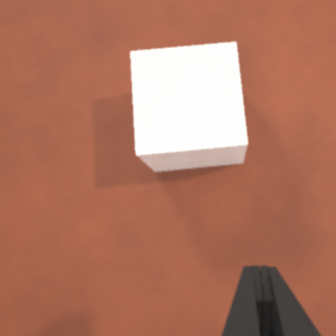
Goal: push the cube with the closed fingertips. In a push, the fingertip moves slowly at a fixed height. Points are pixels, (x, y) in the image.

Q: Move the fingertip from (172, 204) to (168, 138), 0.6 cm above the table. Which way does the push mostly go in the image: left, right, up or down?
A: up

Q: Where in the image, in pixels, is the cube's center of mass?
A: (192, 112)

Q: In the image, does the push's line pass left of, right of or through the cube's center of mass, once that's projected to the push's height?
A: Left of it

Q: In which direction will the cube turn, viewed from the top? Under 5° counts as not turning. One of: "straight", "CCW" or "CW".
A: CW
